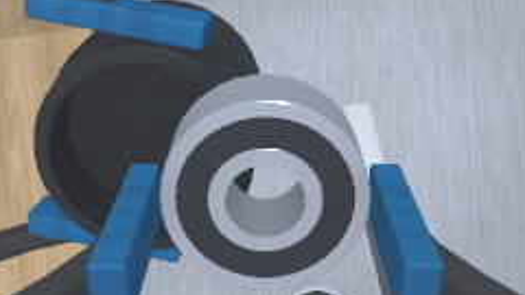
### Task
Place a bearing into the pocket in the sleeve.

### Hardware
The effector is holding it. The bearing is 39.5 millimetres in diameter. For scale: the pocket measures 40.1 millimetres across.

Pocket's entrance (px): (144, 156)
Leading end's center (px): (265, 166)
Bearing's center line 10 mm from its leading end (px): (265, 186)
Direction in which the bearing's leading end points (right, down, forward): [-0.01, -0.43, 0.90]
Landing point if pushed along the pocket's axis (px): (265, 162)

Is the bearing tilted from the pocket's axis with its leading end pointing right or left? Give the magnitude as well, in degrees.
0°
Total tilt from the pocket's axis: 0°
